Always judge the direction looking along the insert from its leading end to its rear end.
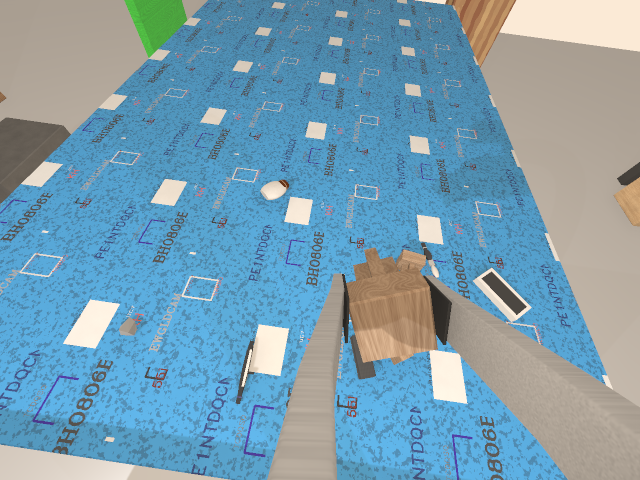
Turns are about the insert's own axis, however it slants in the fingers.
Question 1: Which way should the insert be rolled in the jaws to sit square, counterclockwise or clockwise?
Counterclockwise

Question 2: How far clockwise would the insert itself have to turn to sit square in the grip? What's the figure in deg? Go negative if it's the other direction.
-16
